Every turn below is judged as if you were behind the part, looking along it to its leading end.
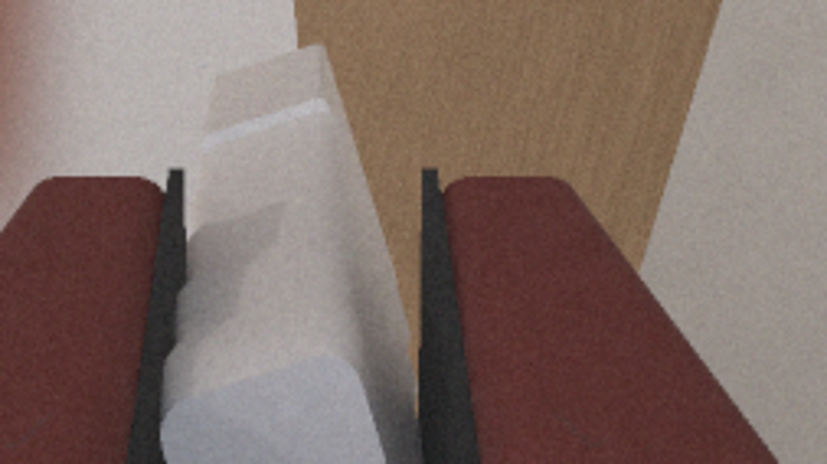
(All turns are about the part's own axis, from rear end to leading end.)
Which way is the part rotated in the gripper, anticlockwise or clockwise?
Anticlockwise
